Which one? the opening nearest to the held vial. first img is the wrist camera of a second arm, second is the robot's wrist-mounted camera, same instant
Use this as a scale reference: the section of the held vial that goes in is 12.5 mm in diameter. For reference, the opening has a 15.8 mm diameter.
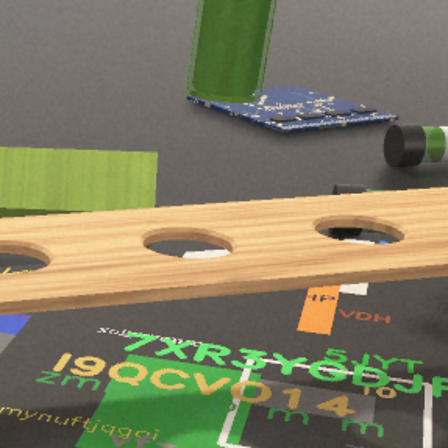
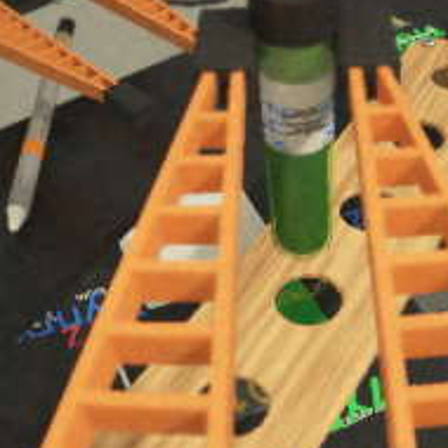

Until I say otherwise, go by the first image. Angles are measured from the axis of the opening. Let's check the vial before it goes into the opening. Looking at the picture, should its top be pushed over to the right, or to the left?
Left
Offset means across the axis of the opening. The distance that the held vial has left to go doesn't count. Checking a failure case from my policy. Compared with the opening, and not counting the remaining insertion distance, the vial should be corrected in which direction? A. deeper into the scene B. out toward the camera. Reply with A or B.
B
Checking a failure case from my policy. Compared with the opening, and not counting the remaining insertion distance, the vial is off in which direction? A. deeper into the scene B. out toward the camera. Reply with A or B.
A
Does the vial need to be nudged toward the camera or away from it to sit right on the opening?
Toward it
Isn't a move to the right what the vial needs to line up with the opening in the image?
No
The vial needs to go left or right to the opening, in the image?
Left
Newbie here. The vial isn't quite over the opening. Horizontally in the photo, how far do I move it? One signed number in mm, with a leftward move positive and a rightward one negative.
+3 mm
